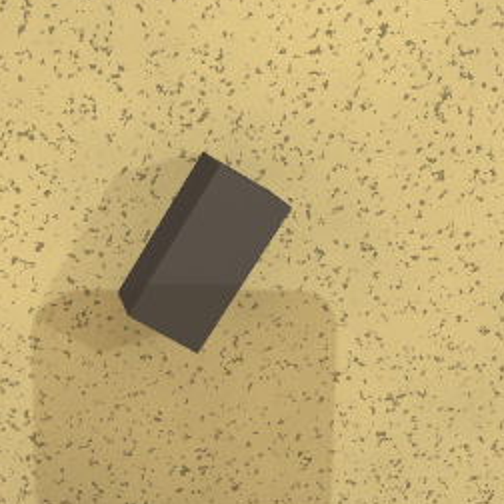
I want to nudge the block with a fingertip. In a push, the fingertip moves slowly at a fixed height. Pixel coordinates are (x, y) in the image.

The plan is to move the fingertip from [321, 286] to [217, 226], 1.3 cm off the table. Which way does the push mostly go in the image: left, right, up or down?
left

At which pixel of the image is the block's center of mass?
[200, 251]

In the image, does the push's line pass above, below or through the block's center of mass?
Above it

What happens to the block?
It slides, and turns counterclockwise by about 40° (seen from above).
